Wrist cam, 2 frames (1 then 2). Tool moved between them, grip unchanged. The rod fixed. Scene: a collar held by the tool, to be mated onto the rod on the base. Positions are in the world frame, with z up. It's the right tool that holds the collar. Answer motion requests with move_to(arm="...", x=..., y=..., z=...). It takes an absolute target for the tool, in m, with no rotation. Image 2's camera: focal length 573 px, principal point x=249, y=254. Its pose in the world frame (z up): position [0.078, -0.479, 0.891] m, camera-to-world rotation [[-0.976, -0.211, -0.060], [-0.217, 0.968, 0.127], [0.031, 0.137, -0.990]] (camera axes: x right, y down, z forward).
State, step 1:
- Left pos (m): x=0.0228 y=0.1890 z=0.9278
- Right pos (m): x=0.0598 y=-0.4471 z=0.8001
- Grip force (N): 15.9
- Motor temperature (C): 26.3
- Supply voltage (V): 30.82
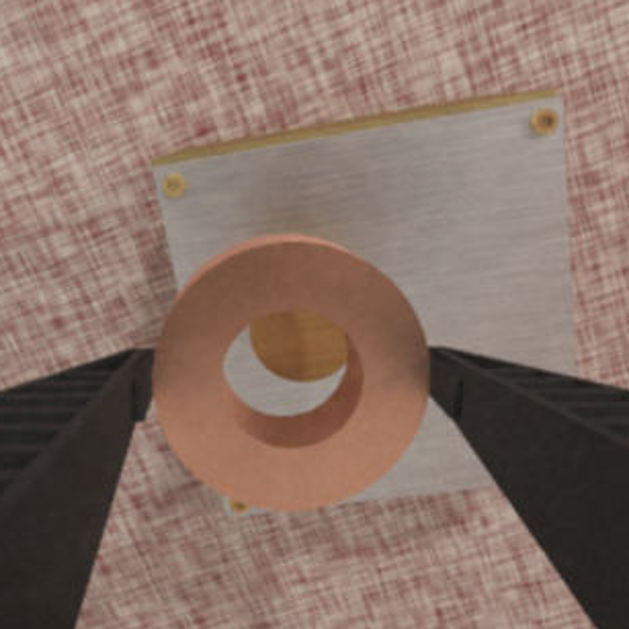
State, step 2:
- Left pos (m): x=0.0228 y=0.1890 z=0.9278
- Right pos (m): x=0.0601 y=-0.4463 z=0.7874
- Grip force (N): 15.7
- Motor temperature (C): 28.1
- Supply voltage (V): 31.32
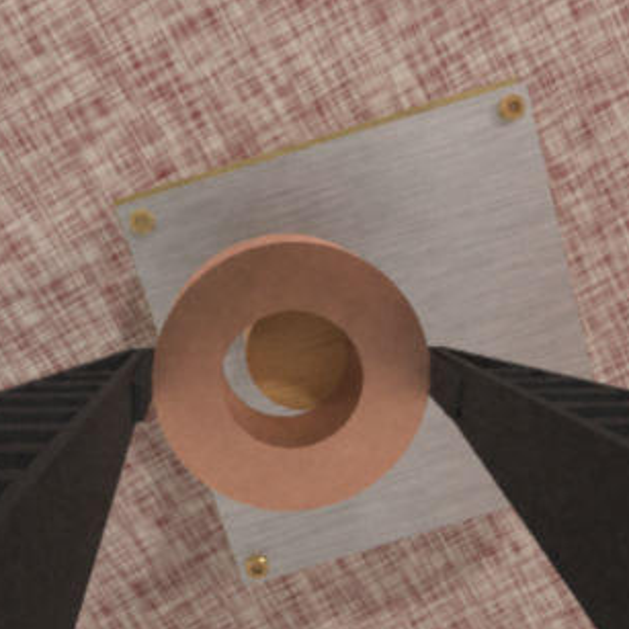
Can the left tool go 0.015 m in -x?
move_to(arm="left", x=0.0078, y=0.1890, z=0.9278)
